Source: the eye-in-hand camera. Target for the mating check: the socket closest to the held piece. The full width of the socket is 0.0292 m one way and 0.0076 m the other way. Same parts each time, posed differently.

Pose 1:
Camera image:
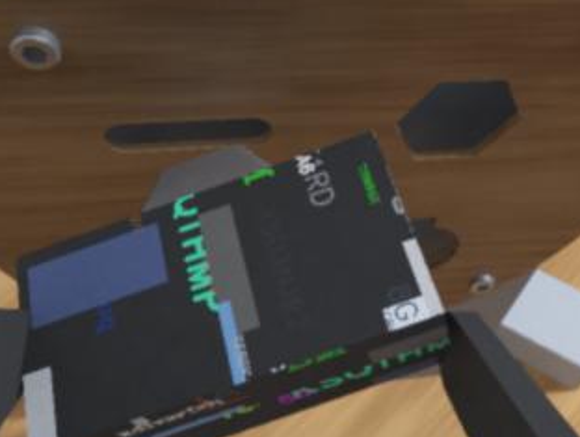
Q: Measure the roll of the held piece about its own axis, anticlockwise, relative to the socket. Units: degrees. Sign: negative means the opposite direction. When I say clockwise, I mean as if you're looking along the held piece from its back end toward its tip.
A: 17
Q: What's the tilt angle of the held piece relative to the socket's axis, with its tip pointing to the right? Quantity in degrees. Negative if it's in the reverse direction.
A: -7
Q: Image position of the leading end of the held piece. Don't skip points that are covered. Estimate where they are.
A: (200, 160)
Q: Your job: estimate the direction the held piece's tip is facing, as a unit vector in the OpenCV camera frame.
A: [-0.28, -0.83, 0.48]

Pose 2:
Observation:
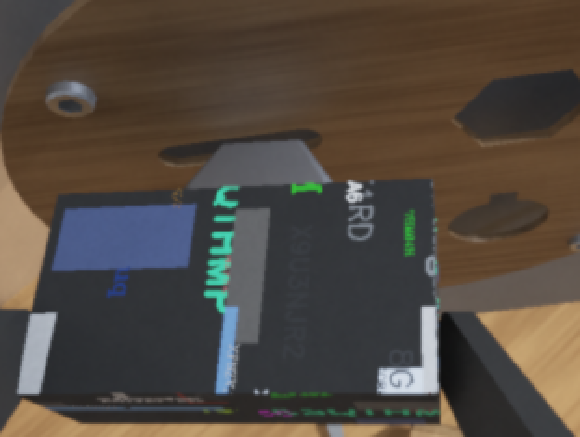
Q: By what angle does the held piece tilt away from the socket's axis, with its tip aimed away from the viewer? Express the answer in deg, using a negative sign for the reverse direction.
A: 2
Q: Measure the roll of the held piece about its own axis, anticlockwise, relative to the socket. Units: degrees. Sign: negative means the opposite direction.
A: 2
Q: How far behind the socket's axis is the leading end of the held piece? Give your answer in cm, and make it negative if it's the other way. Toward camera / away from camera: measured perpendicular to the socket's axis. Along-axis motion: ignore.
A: -0.4
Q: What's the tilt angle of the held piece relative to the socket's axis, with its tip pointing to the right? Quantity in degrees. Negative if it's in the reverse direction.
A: 7
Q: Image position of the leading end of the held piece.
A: (262, 146)
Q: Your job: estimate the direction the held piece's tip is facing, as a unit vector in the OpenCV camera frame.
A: [0.03, -0.91, 0.42]
